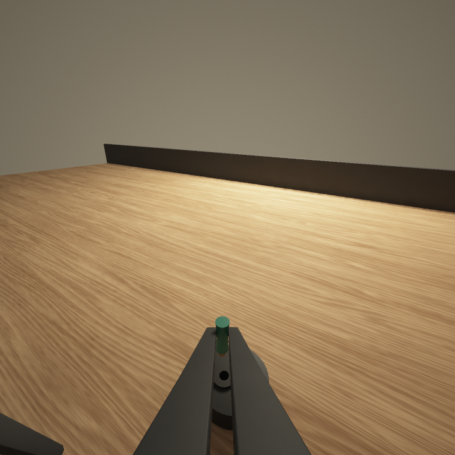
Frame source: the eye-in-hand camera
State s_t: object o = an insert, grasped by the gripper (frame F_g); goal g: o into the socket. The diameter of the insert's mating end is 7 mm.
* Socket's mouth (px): (224, 375)
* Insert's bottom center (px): (221, 355)
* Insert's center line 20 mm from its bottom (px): (222, 335)
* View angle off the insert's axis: 37°
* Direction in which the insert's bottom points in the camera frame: [-0.02, 0.91, 0.41]
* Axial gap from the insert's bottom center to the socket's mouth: 27 mm
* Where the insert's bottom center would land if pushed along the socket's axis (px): (221, 379)
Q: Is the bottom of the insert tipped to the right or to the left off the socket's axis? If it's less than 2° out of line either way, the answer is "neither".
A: neither
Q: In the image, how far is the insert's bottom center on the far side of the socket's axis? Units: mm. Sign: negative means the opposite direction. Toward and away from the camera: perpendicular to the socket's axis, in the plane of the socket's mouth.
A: -3
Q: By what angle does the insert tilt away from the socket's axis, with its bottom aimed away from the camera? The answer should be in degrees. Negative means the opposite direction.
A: 1
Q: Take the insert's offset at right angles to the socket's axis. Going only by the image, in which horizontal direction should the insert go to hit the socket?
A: Rightward
